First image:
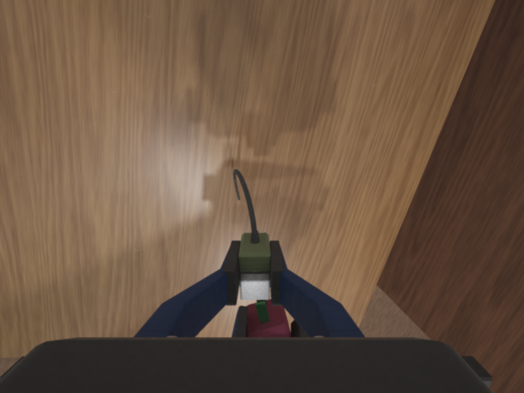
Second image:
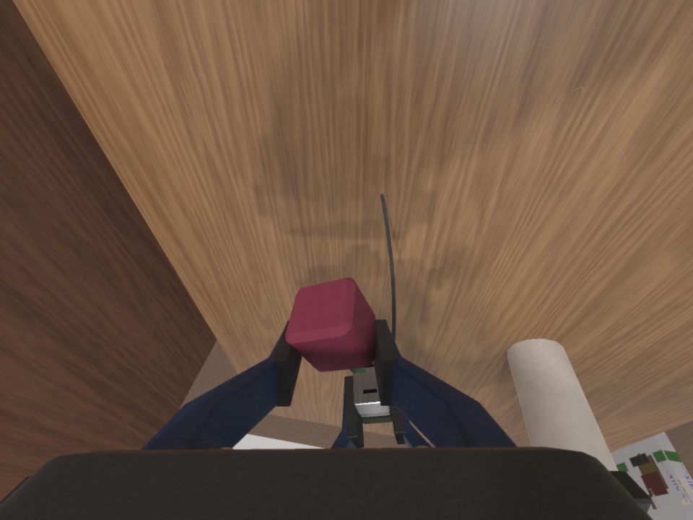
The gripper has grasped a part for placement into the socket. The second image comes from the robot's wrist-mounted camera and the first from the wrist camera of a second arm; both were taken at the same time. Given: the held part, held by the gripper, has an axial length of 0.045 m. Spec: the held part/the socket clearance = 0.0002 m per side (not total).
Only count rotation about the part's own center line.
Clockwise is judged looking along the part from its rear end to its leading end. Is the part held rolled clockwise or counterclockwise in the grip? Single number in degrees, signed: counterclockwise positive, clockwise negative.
-6

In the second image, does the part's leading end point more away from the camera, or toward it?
Away
